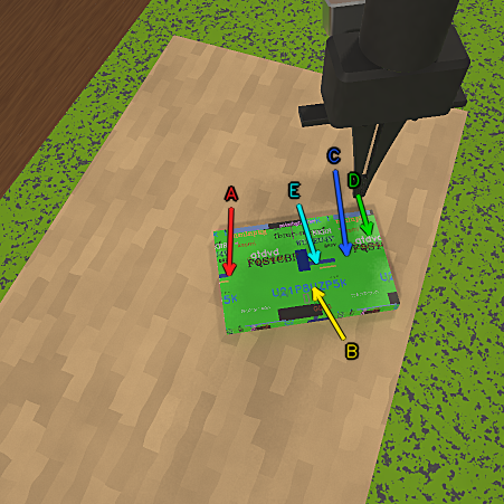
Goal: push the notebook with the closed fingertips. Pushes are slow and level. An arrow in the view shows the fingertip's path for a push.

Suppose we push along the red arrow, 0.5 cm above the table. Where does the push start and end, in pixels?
From [231, 209] to [229, 273]

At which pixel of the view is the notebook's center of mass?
[302, 269]

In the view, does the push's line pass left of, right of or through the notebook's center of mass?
Left of it

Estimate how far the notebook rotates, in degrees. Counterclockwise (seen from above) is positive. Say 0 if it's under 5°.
22
